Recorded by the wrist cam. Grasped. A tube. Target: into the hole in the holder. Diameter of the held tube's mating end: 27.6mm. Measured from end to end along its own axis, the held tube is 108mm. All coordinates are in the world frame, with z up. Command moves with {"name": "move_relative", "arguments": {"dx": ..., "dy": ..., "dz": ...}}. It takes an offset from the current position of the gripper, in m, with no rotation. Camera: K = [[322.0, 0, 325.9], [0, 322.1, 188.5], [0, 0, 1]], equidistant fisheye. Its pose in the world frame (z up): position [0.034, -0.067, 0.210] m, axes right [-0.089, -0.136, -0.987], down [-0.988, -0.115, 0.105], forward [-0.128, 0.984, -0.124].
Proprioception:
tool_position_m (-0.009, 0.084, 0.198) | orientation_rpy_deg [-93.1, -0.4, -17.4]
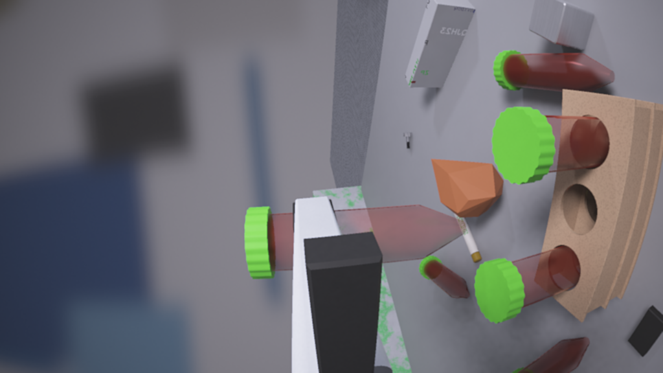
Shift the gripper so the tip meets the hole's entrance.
{"name": "move_relative", "arguments": {"dx": 0.003, "dy": -0.022, "dz": -0.071}}
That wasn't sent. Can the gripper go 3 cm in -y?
{"name": "move_relative", "arguments": {"dx": 0.000, "dy": -0.030, "dz": 0.000}}
